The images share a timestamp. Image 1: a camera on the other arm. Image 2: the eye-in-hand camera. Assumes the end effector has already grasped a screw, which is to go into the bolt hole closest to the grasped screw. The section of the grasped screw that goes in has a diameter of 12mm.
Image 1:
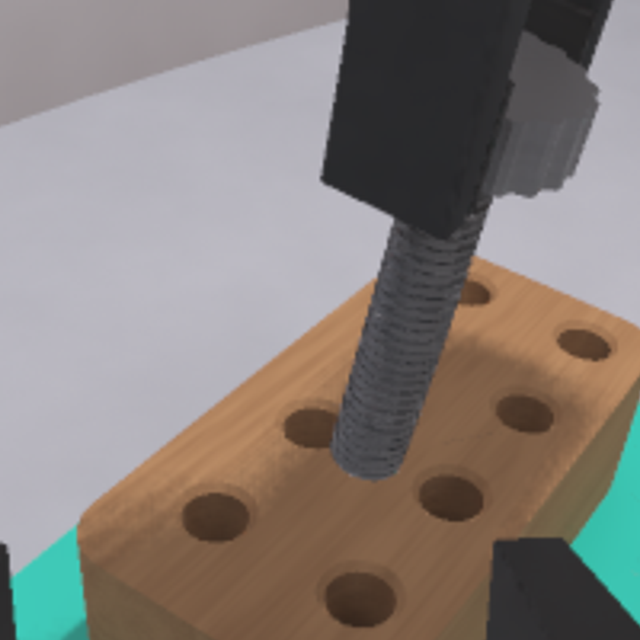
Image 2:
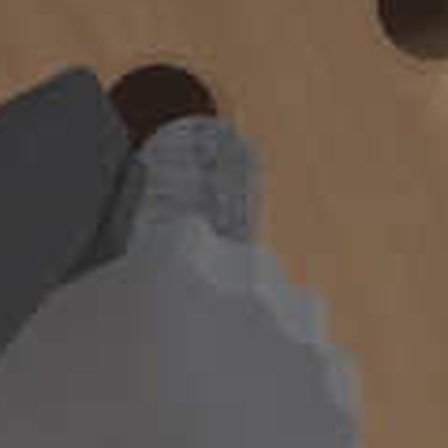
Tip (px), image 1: (366, 454)
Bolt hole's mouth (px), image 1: (361, 593)
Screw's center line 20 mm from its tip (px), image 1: (395, 360)
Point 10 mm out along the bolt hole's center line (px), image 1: (367, 555)
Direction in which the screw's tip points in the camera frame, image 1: [-0.13, 0.66, 0.74]
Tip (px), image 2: (199, 175)
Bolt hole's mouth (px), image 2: (159, 126)
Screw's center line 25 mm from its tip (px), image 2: (180, 259)
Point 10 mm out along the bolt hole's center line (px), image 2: (164, 144)
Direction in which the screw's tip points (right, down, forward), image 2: [0.00, -0.28, 0.96]
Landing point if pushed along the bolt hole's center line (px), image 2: (181, 113)
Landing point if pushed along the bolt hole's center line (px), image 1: (347, 587)
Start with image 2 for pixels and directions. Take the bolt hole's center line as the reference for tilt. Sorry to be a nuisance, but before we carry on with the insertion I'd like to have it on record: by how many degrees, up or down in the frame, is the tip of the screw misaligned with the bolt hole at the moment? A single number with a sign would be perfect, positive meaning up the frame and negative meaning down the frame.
+4°
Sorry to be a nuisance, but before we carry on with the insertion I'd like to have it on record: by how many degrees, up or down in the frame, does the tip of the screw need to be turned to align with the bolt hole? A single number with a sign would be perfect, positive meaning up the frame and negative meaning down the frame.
-4°
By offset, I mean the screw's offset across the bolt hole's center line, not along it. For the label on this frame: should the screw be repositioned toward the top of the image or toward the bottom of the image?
Bottom
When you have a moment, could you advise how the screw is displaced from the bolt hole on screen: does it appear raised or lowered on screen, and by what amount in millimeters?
Raised, 1.3 mm
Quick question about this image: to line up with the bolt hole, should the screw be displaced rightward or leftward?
It should be displaced leftward.
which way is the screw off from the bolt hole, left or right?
right
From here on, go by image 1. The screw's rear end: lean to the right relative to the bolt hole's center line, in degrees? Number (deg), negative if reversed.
7
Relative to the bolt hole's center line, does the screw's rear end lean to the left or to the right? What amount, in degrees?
7 degrees right
